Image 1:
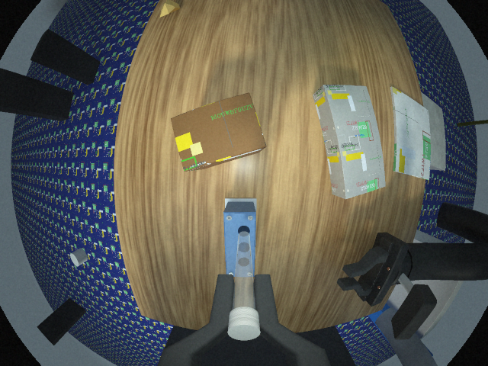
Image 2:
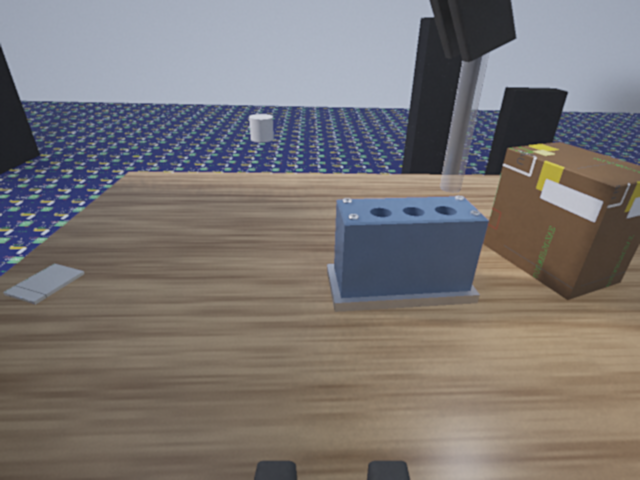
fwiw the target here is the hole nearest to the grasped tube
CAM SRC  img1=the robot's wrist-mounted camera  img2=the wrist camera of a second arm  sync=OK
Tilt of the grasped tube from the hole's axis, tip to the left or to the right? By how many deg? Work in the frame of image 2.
0 deg
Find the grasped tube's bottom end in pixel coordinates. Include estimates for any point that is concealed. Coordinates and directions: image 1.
(244, 236)
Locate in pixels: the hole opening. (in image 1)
(243, 231)
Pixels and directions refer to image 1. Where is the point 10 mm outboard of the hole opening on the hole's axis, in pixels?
(243, 235)
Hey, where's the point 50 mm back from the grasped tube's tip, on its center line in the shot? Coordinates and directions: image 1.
(244, 266)
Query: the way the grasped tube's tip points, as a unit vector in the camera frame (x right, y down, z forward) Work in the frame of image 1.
[0.00, -0.11, 0.99]
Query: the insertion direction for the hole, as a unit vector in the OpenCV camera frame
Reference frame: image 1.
[0.00, -0.11, 0.99]
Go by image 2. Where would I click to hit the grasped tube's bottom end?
(450, 189)
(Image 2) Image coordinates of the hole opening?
(445, 210)
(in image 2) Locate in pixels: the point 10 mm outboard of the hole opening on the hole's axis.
(448, 193)
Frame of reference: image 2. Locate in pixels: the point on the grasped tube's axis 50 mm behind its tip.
(469, 89)
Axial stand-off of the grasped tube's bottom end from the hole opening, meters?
0.013 m
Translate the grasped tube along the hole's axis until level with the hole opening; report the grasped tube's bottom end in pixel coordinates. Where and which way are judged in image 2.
(446, 210)
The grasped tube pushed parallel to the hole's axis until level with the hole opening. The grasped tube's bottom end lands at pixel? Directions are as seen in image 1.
(244, 231)
